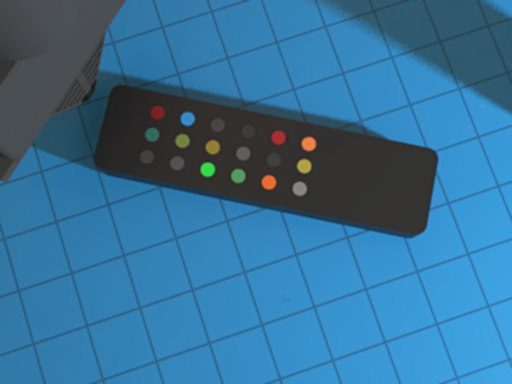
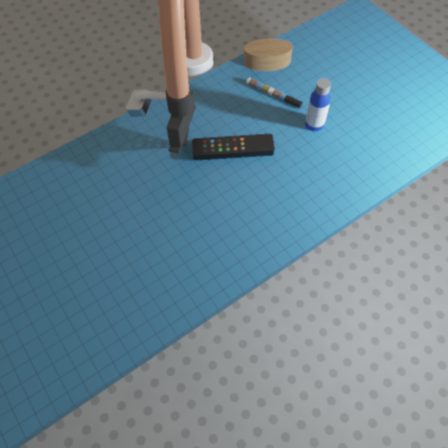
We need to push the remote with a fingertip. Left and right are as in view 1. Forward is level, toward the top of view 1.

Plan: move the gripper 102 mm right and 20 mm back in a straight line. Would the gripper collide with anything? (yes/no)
yes
